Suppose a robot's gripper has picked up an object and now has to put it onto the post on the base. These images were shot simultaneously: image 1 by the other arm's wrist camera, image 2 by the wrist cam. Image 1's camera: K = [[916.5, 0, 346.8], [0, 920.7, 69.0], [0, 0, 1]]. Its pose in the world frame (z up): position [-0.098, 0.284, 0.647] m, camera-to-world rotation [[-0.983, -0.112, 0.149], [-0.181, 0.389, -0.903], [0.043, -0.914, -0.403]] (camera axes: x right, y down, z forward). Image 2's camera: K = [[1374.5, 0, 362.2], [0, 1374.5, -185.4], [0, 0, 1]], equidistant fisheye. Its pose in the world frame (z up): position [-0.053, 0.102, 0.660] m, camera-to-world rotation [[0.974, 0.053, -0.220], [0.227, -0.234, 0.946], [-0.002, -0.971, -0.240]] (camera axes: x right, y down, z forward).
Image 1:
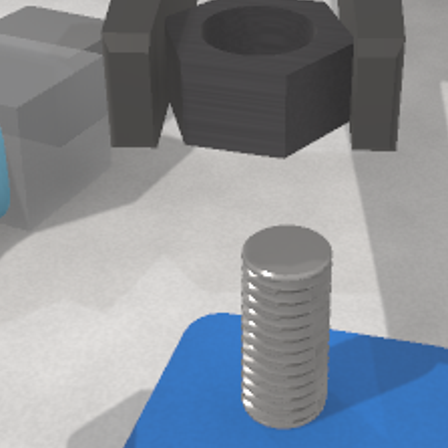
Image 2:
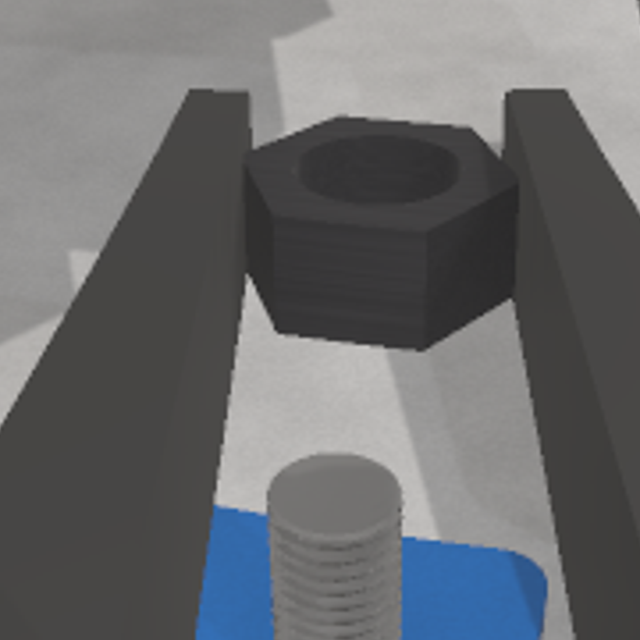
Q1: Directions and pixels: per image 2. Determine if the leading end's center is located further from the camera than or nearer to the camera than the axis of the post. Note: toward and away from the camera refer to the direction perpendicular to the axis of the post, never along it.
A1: Further

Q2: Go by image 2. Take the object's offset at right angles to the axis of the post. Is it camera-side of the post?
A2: No.

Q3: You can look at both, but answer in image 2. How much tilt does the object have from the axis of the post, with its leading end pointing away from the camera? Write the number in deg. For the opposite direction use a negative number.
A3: -4

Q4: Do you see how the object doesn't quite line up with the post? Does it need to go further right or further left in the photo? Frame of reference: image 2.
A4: It needs to go further left.

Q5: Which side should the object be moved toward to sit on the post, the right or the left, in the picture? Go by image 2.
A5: left

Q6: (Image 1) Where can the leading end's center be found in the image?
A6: [258, 109]

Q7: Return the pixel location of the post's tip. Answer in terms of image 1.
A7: [287, 248]

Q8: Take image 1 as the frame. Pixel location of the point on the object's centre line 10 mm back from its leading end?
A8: [258, 31]

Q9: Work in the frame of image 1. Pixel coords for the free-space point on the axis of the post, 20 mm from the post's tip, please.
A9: [289, 107]

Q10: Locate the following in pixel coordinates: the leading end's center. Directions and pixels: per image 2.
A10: [377, 283]

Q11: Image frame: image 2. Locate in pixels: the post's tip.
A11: [334, 492]

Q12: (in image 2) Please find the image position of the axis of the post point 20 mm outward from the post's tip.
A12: [331, 304]

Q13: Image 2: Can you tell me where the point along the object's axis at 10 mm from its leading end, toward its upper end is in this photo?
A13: [378, 170]

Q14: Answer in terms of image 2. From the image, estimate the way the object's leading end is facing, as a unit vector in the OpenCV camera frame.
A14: [0.00, 0.98, 0.17]

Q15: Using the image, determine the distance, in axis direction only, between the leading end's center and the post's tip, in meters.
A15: 0.0207

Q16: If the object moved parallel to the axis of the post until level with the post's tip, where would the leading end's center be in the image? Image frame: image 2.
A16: [377, 476]

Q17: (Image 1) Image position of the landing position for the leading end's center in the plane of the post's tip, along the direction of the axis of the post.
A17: [257, 258]
